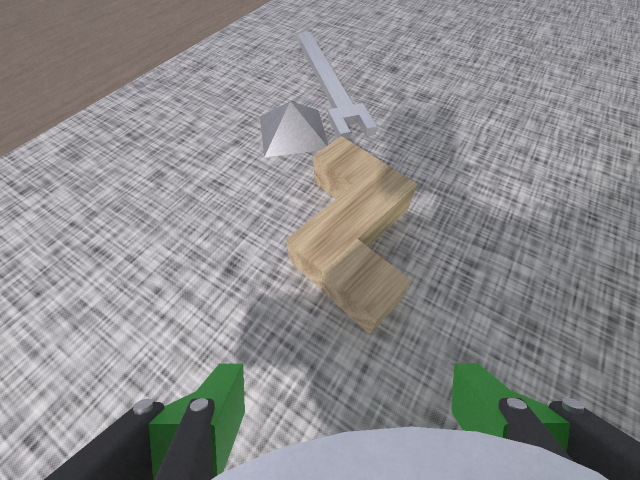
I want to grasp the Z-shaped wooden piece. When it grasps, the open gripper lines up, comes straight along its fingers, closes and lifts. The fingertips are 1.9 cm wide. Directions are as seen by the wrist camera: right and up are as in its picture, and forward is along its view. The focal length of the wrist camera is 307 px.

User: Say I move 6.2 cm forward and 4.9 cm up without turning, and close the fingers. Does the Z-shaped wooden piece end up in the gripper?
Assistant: Yes.

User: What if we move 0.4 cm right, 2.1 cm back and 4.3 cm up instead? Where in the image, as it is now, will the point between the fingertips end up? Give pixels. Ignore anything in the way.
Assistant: [370, 274]

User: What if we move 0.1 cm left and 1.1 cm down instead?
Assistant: [346, 417]

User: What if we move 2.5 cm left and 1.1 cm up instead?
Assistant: [279, 358]

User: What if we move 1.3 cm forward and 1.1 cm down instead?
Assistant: [345, 401]

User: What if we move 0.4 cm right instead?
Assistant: [360, 388]
